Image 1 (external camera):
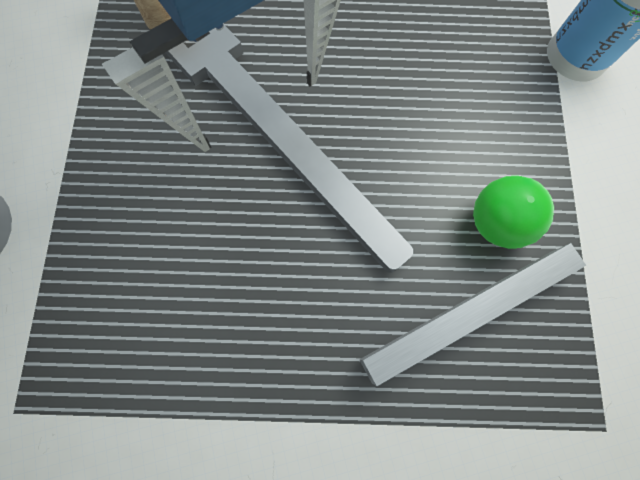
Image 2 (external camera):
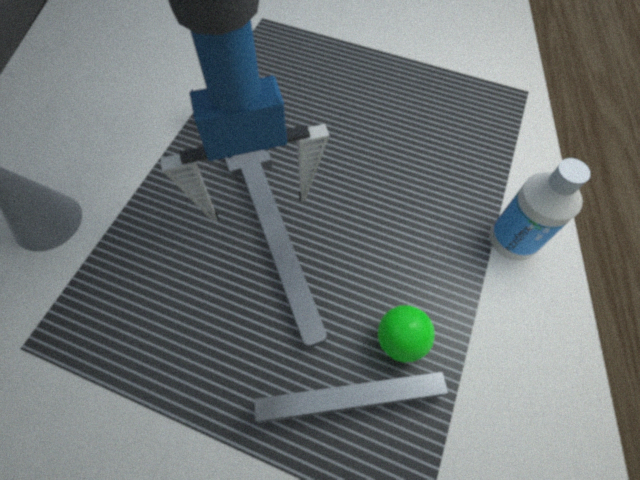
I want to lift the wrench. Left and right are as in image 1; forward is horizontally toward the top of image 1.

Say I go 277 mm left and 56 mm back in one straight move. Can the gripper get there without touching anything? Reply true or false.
false
